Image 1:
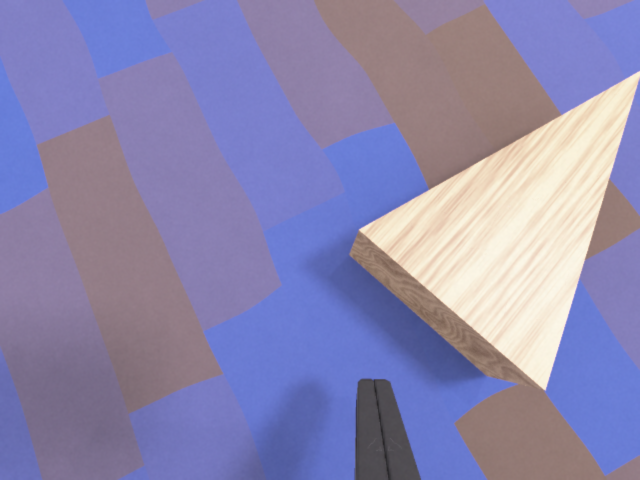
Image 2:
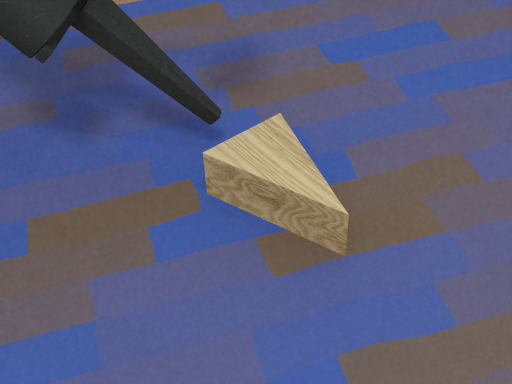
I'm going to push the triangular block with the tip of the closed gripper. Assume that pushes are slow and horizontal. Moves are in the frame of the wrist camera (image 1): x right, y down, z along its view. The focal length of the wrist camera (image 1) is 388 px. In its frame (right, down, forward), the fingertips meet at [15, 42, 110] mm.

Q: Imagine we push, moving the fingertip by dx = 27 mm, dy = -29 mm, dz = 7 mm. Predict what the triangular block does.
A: It slides along with almost no turn.

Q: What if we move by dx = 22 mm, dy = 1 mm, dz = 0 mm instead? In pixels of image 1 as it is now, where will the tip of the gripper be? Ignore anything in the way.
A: [450, 391]

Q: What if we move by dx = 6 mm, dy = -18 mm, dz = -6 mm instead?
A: [396, 329]

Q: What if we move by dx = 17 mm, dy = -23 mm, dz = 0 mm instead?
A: [433, 307]

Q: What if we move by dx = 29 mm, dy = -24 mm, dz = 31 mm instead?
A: [439, 290]
